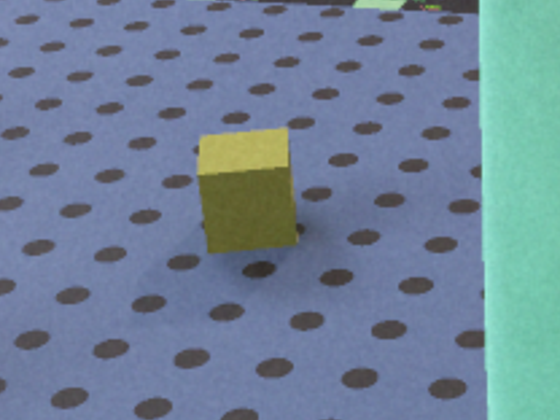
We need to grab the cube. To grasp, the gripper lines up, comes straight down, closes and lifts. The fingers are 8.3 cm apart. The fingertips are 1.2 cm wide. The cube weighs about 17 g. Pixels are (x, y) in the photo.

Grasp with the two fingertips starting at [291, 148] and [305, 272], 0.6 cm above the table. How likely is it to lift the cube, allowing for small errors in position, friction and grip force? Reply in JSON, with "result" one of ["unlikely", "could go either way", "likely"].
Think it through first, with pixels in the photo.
Way in: clear.
The fingers overlap it by 2.1 cm from their tips.
Width at the pads: 2.6 cm
Once gripped, the pads press on it head-on.
Weight: about 17 g
Center of mass: [248, 190], 1.2 cm horizontally from the middle of where it's gripped
The pads can hold that.
Answer: {"result": "likely"}
